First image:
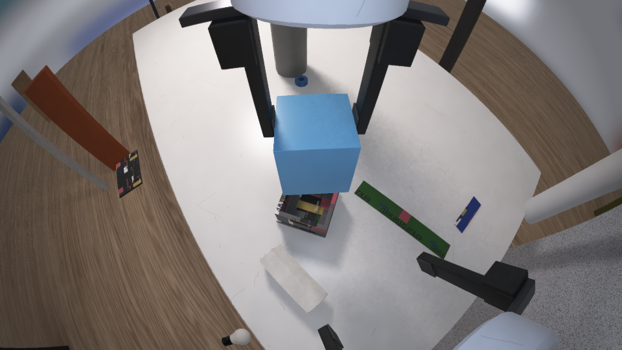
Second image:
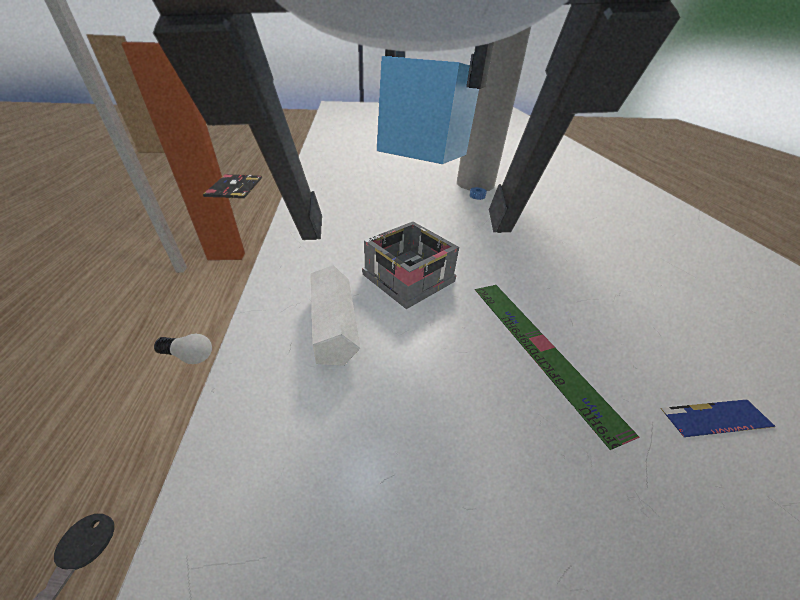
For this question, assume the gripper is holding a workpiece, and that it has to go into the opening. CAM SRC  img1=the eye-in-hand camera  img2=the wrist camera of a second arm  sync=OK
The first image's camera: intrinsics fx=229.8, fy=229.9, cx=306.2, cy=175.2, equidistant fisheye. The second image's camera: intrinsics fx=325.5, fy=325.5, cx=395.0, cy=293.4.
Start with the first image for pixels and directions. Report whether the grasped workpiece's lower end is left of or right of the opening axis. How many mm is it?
4.8 mm right
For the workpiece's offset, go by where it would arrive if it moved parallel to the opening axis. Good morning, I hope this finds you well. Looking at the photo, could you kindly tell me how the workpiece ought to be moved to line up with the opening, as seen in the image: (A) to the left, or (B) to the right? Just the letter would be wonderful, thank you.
A
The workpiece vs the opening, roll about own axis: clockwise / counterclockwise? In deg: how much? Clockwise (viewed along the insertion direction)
20.8° counterclockwise
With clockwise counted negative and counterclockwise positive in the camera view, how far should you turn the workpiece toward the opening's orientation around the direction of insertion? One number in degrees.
-20.8°
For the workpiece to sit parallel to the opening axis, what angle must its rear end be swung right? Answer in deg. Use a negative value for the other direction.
+1.2
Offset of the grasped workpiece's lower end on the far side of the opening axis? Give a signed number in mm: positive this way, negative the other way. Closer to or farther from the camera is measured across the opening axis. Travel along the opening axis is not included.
-1.2
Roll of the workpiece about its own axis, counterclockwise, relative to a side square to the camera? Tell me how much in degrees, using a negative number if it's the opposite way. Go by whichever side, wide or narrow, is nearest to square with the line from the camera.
+4.0
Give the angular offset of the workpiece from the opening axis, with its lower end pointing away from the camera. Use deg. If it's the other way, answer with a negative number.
-7.2
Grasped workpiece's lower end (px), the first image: x=314, y=166
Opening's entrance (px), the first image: x=308, y=197
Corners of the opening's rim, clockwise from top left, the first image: x=295, y=171, x=336, y=183, x=323, y=225, x=279, y=210
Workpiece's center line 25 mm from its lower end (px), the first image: x=314, y=150
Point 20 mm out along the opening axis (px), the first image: x=308, y=191
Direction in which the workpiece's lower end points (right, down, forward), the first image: [0.02, 0.53, 0.85]
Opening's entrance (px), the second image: x=411, y=243
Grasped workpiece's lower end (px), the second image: x=423, y=153
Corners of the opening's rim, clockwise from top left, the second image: x=371, y=240, x=412, y=224, x=451, y=246, x=409, y=266
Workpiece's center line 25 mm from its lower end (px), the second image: x=427, y=120
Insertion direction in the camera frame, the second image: [-0.04, 0.77, 0.64]
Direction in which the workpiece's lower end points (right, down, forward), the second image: [-0.09, 0.83, 0.55]
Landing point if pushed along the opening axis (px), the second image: x=414, y=245
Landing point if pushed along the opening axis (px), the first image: x=312, y=198
